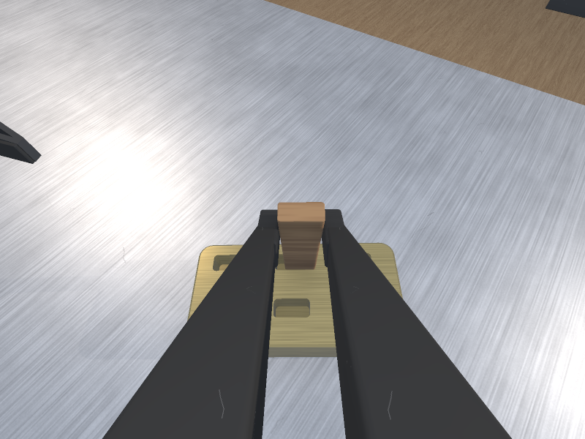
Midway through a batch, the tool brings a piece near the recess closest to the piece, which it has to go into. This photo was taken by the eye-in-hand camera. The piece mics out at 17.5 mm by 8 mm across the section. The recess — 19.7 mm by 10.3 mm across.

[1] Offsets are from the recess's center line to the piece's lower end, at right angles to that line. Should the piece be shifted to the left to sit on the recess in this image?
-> Yes
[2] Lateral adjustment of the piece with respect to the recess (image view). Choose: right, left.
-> Left
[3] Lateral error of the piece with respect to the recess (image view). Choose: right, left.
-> Right
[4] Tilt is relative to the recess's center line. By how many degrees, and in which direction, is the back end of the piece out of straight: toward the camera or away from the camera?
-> 10°, toward the camera
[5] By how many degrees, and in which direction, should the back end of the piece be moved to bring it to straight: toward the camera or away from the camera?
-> 10°, away from the camera
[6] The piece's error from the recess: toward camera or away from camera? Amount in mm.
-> Toward camera, 1.4 mm.
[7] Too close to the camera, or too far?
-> Too close.
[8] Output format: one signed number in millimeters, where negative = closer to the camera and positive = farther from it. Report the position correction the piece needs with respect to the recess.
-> 1.4
